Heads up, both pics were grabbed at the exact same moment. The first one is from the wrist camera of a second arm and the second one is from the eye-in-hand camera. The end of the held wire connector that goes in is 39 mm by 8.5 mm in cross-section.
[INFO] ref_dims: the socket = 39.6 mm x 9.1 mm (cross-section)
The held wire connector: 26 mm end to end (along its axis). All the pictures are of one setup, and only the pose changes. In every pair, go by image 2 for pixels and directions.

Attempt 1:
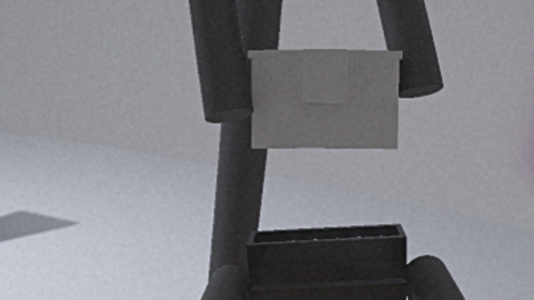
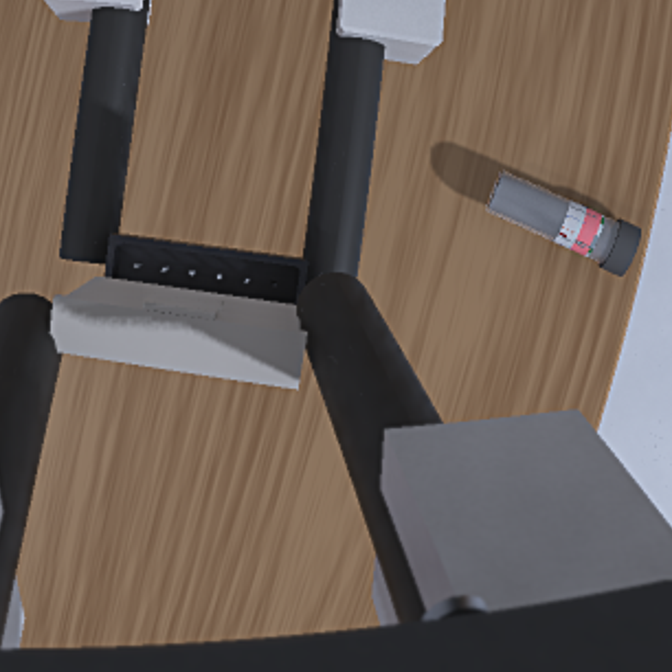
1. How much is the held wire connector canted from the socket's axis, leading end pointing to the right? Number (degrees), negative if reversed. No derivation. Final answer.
4
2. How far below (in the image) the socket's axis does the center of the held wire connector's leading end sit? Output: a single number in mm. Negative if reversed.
5.7
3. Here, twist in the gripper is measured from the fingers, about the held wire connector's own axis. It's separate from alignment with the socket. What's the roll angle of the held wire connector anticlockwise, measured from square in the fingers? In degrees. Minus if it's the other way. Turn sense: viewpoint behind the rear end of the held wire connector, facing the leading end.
-11
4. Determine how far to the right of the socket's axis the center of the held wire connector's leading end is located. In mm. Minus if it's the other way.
-1.6
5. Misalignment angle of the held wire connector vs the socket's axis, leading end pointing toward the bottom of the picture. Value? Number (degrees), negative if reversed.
-5
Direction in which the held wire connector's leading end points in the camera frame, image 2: [0.16, -0.16, 0.98]

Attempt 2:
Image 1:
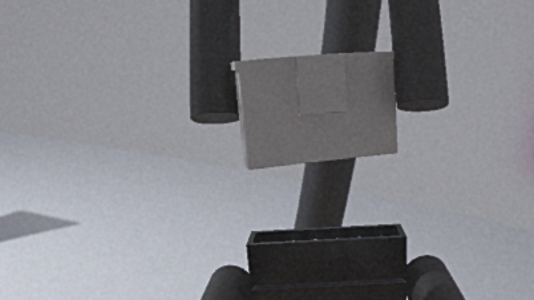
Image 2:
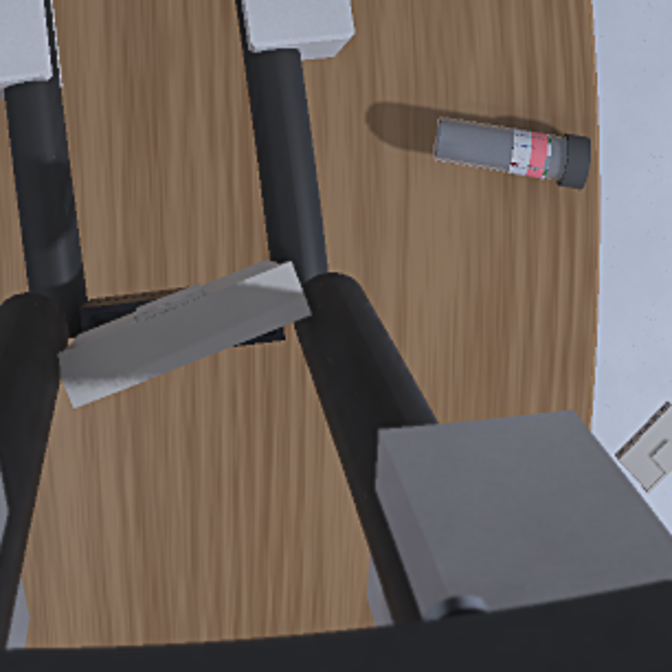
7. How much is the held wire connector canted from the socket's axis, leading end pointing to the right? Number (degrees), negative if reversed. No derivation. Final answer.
-1
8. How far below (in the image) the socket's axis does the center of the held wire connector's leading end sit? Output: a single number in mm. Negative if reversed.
-3.8
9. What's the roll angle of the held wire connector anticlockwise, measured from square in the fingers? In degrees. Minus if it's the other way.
18
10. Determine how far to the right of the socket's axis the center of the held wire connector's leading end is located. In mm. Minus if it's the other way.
-0.3
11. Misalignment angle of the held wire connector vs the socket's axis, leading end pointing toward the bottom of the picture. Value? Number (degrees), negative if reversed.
0
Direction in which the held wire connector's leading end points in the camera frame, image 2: [0.03, -0.07, 1.00]

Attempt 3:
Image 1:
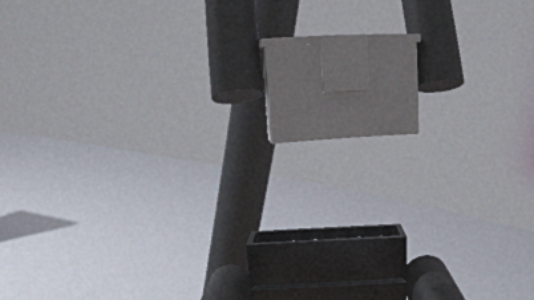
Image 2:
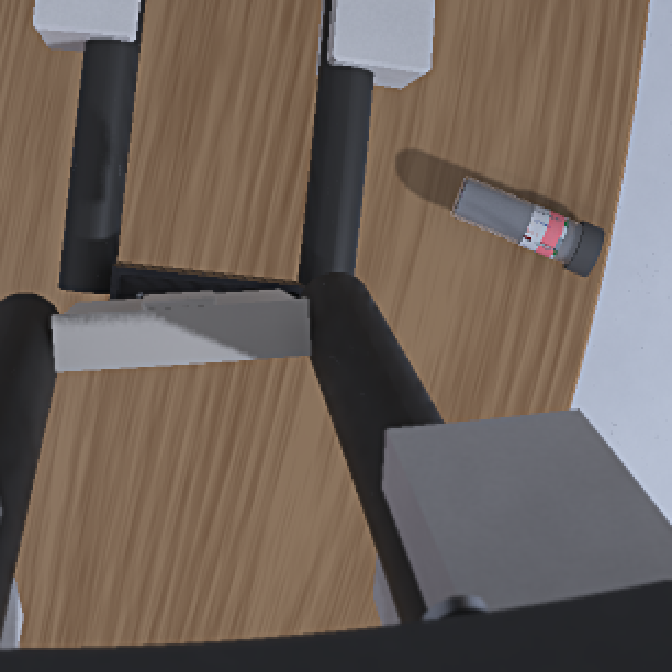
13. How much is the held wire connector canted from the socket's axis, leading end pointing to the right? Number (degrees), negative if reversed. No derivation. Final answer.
0
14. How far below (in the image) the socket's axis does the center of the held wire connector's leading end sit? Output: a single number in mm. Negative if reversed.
0.3
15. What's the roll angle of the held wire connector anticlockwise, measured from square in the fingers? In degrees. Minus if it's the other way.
0
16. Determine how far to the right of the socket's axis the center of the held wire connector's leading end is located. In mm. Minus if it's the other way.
-6.1
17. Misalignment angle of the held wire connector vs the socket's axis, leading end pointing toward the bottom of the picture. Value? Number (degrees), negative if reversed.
0
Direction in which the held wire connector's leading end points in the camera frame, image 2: [0.03, -0.07, 1.00]
